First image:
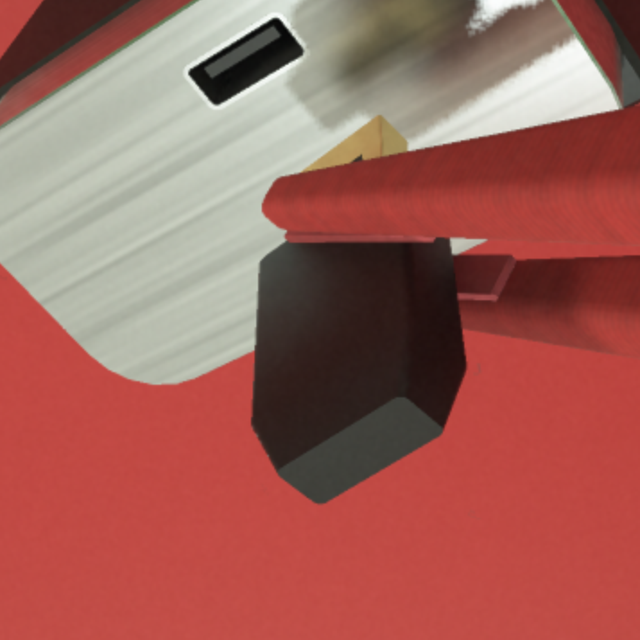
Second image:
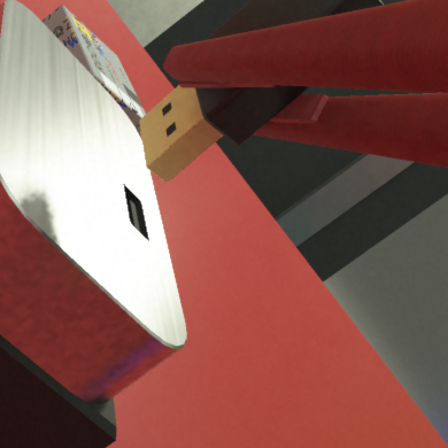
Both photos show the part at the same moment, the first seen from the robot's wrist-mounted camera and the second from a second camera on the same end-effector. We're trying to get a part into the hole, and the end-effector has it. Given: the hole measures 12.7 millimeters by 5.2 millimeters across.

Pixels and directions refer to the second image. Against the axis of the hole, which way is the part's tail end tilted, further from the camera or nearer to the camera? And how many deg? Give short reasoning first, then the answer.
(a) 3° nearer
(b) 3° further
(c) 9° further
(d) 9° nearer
If it were straight, the part would be seen about 78° from end-on
It's seen about 69° from end-on
Its tail end leans 78 - 69 = 9° nearer to the camera, so its tip points further from the camera
Answer: d
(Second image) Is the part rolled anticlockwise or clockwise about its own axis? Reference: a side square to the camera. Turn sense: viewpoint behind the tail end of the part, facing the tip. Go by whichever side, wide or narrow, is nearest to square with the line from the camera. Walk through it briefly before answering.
Across its tip, its midline runs from (141, 143) to (162, 159)
Square to the camera, that would run from (142, 139) to (162, 162)
So it's rolled about 31° anticlockwise
Answer: Anticlockwise
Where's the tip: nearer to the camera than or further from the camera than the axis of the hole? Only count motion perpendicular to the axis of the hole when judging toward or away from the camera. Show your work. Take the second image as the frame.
The second image: tip at (152, 151), hole at (135, 211)
The first image: tip at (348, 160), hole at (245, 62)
Let g be the gap along the axis, d the offset away from the second image's camera, and s the offset downward in the second image
s ≈ -5.9 mm
In the second image it looks 7.2 mm out along the axis: 0.96 g + 0.27 d + 0.01 s = 7.2
In the first image it looks 13.3 mm across the axis (right is positive): -0.86 d - 0.51 s = 13.3
Solving: g = 10.9 mm, d = -12.0 mm
Answer: Nearer
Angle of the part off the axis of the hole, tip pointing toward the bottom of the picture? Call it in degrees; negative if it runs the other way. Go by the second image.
+3
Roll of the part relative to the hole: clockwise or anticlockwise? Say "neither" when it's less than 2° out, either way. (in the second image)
Anticlockwise
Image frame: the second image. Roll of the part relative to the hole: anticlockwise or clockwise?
Anticlockwise
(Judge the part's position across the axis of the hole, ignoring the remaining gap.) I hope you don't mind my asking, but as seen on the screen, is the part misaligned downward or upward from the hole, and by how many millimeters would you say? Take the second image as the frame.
Upward, 5.9 mm
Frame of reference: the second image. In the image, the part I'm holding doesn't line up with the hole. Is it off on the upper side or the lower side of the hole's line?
upper
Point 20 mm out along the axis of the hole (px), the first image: (202, 163)
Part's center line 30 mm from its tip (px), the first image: (355, 368)
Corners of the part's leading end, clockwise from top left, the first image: (289, 179), (379, 112), (408, 140), (318, 205)
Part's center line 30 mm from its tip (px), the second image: (305, 18)
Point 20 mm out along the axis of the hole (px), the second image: (232, 139)
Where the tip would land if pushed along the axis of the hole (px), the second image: (95, 194)
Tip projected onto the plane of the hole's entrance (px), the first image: (362, 105)
